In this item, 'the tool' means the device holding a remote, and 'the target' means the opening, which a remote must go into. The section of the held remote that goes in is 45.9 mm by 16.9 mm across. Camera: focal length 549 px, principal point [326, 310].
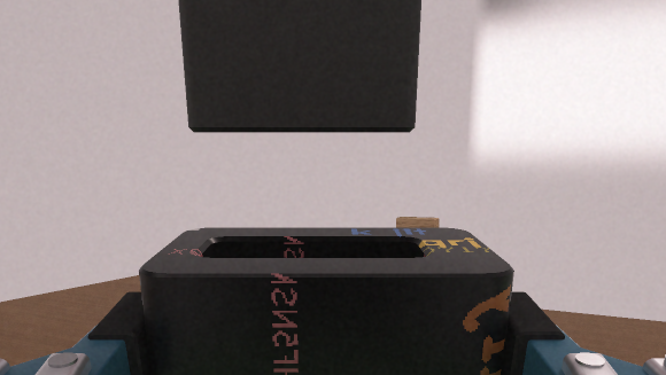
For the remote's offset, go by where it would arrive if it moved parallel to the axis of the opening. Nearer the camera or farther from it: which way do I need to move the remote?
Nearer the camera.
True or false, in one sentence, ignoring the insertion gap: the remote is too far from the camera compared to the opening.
True, it is too far from the camera.
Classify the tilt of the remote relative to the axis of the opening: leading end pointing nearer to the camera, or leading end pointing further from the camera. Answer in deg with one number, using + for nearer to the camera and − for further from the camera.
0.0
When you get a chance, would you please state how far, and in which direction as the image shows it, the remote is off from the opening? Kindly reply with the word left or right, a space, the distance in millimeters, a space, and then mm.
left 2.0 mm
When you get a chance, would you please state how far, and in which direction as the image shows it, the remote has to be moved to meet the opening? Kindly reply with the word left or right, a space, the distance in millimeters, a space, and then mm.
right 2.0 mm
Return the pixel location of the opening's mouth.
[313, 246]
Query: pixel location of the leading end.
[303, 131]
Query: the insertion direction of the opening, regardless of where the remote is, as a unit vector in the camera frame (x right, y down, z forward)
[0.00, 0.94, 0.33]
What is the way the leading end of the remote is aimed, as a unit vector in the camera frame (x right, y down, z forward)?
[0.00, 0.94, 0.33]
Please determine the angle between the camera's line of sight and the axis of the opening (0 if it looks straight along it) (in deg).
77.3
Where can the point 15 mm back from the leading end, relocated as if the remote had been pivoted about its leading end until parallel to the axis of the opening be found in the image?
[302, 54]
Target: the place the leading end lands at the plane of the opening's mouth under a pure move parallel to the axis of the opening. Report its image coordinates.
[304, 243]
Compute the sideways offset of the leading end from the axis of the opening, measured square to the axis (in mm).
3.8
